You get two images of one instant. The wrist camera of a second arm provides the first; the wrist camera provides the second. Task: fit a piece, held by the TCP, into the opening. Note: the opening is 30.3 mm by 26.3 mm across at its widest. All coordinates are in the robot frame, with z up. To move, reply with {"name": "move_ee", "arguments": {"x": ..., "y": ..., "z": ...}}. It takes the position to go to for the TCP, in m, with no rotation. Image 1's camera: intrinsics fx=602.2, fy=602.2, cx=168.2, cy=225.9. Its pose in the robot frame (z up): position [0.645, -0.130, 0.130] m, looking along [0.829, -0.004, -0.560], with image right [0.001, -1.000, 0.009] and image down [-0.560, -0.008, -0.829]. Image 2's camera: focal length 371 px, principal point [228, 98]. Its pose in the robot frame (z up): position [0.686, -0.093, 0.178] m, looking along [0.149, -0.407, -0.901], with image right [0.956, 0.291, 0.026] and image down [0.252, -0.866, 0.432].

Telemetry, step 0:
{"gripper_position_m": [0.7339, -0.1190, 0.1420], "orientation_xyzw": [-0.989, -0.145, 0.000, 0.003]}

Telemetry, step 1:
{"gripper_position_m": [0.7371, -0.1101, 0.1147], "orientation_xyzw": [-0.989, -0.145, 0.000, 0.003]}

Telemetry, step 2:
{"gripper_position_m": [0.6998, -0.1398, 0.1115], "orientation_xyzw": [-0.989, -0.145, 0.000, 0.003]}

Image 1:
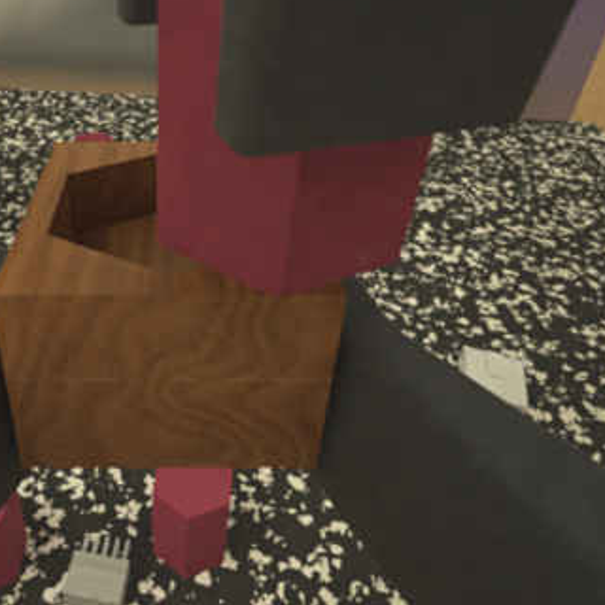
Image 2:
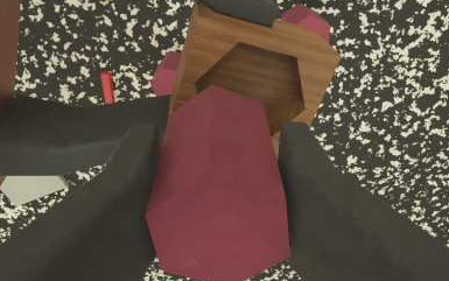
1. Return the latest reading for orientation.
[-0.989, -0.145, 0.000, 0.003]
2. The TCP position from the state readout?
[0.6998, -0.1398, 0.1115]
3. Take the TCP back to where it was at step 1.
{"name": "move_ee", "arguments": {"x": 0.7371, "y": -0.1101, "z": 0.1147}}
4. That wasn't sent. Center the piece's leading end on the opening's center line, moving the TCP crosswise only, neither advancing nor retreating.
{"name": "move_ee", "arguments": {"x": 0.7050, "y": -0.1283, "z": 0.1110}}
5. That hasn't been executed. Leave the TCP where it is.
{"name": "move_ee", "arguments": {"x": 0.6998, "y": -0.1398, "z": 0.1115}}
